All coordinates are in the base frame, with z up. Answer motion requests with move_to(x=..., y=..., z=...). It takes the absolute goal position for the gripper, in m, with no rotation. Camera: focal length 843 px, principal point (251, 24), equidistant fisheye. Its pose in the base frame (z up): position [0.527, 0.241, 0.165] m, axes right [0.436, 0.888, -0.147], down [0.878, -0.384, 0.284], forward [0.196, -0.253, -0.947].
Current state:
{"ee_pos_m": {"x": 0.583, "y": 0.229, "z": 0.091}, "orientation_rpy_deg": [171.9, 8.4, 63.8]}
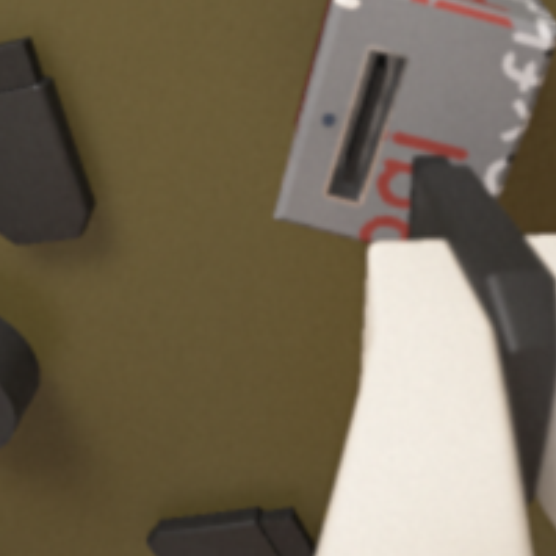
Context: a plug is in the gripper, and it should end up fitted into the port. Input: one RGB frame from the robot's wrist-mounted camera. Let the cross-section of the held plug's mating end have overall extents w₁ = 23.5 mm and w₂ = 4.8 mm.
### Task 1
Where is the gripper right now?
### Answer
{"x": 0.583, "y": 0.229, "z": 0.091}
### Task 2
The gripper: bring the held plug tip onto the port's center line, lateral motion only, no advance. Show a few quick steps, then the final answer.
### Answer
Now at {"x": 0.583, "y": 0.229, "z": 0.091}
Move by {"x": -0.015, "y": -0.003, "z": 0.000}
x: 0.583 - 0.015 = 0.568
y: 0.229 - 0.003 = 0.226
z: 0.091 + 0.000 = 0.091
Answer: move_to(x=0.568, y=0.226, z=0.091)
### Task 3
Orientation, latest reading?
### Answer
[171.9, 8.4, 63.8]
